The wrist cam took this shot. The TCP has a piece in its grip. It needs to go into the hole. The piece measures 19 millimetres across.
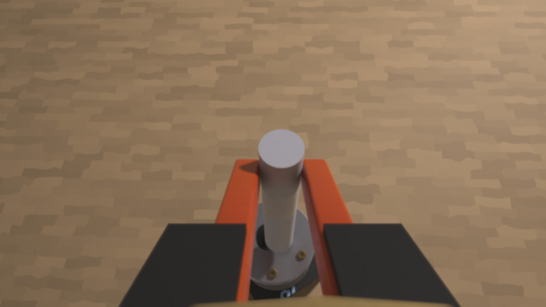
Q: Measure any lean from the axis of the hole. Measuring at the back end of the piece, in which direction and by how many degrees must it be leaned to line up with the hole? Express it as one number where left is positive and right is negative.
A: +2.4°
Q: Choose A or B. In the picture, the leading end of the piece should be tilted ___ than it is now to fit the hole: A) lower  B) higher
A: B
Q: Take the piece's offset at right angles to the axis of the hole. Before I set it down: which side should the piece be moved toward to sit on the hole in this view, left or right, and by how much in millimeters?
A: Left, 8 millimeters
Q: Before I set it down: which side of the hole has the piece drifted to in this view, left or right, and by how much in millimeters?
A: Right, 8 millimeters
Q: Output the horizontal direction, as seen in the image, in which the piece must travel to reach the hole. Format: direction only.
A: left
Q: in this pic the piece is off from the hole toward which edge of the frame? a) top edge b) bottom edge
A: b
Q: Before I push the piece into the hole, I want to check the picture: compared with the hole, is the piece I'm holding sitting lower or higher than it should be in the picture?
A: lower
